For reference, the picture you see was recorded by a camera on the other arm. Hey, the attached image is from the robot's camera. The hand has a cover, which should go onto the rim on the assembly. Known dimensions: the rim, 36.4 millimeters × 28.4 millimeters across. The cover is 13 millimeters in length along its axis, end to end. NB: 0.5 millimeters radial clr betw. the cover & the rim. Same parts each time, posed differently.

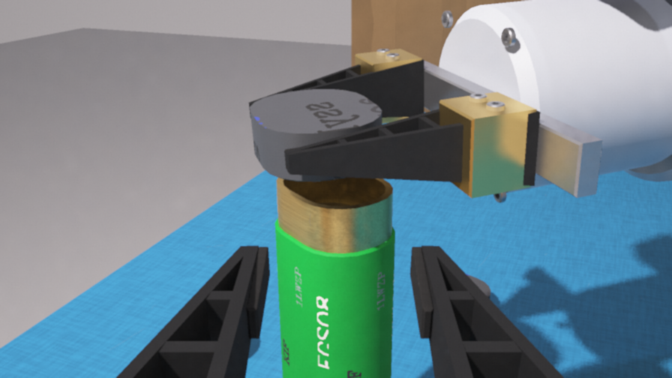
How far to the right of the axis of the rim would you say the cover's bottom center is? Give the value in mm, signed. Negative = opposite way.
-5
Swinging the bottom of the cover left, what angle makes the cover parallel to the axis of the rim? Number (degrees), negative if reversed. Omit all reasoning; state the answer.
+2
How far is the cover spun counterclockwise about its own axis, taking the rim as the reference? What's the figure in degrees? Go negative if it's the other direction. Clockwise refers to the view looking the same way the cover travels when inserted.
-19
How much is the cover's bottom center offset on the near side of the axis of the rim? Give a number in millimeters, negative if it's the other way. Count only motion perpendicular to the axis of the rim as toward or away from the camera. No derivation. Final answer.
+6
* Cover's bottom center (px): (317, 153)
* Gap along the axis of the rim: 12 mm

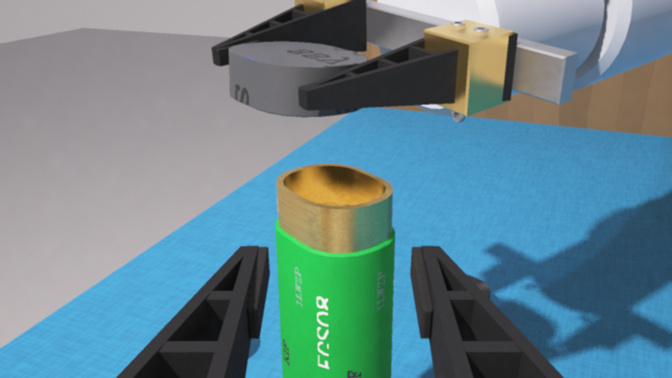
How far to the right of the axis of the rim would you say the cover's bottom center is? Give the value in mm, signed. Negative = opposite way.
-10
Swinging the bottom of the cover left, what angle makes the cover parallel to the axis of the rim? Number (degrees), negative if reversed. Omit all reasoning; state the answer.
-3
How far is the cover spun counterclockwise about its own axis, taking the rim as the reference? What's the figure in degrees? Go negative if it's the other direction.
0
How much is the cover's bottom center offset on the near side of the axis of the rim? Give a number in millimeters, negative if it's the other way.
-3
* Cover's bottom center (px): (296, 98)
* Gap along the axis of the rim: 25 mm

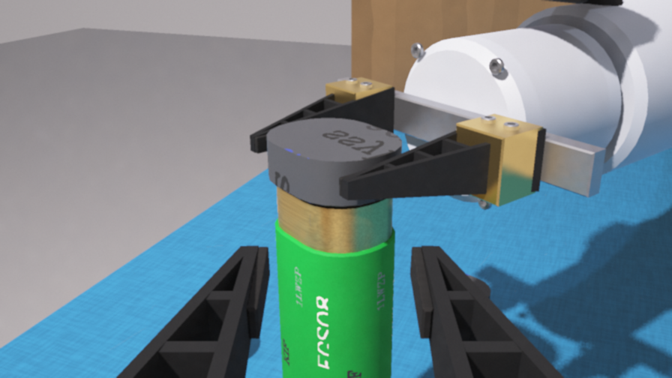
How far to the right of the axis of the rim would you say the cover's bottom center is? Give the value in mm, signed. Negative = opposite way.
0
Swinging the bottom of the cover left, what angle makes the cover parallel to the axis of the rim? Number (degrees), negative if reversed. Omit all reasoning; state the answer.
0
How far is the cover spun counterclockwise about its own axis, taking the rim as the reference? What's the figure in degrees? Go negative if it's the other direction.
0
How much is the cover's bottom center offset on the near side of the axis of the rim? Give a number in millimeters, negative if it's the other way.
0
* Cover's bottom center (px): (333, 179)
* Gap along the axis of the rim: 2 mm

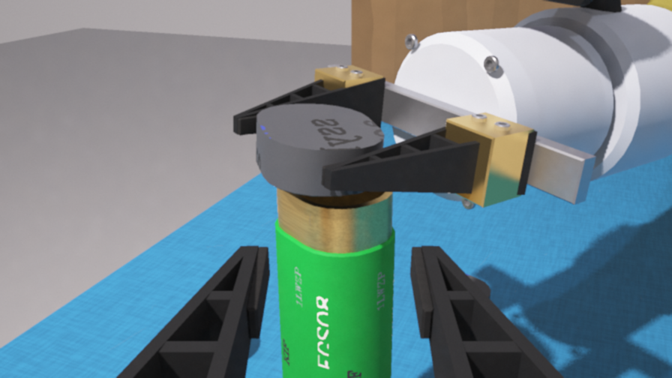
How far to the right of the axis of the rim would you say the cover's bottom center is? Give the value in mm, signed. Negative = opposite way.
-5
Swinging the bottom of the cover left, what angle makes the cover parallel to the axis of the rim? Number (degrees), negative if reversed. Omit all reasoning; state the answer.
-4
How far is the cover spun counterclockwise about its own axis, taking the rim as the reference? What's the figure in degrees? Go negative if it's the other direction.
-21
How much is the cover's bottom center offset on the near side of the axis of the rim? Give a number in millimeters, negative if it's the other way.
+4
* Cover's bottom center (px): (316, 167)
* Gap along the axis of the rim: 7 mm

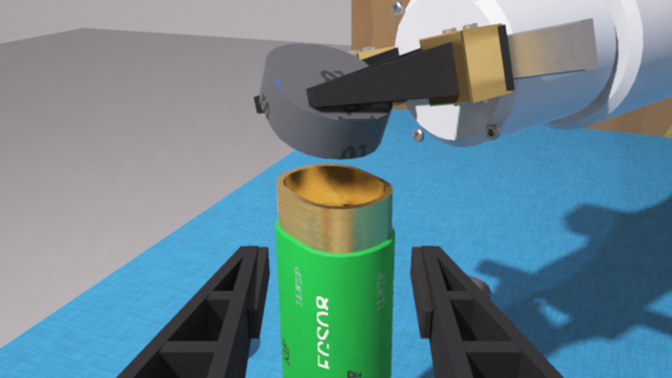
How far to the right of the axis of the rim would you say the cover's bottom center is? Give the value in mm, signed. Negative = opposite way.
-4
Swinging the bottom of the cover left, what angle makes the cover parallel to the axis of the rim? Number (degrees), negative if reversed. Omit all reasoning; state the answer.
-13
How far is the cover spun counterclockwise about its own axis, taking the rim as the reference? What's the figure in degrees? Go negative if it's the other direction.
-14
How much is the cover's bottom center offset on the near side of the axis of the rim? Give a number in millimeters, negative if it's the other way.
-6
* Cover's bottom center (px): (319, 117)
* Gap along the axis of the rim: 19 mm

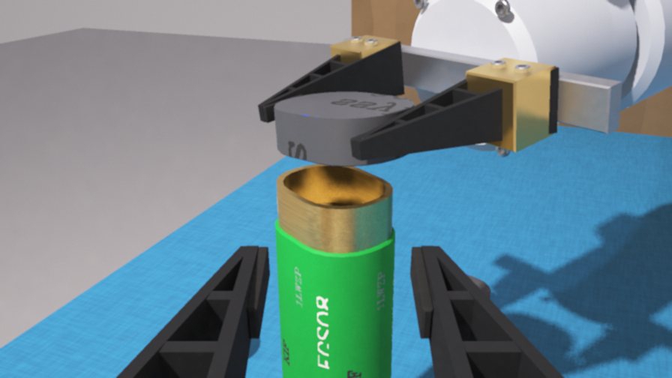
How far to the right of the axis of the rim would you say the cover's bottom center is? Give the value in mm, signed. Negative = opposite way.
+3
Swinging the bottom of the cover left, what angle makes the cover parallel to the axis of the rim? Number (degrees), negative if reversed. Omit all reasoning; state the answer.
+3
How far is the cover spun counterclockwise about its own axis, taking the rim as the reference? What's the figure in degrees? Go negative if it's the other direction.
+8
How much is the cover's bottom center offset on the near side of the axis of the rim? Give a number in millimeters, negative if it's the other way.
-1
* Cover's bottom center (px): (345, 147)
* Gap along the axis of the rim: 11 mm

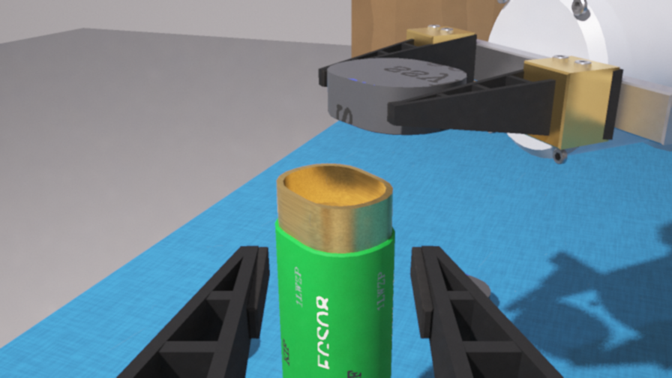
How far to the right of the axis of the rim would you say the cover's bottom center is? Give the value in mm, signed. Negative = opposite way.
+17
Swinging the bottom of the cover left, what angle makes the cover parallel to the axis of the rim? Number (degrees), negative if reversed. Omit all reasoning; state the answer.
0
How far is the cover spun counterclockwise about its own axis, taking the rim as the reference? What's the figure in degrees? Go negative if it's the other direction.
-1
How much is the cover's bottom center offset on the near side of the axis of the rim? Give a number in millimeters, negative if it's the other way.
-5
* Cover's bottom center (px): (394, 115)
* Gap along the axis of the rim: 20 mm

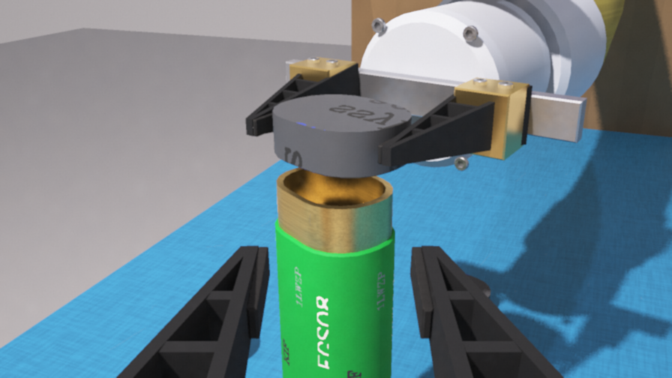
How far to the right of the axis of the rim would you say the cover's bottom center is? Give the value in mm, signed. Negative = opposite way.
+2
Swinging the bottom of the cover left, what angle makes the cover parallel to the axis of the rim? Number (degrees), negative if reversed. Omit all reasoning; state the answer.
0
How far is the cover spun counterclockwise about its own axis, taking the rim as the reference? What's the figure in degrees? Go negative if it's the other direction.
+7
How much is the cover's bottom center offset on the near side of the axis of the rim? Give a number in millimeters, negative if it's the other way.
-2
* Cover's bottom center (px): (341, 153)
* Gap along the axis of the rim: 9 mm
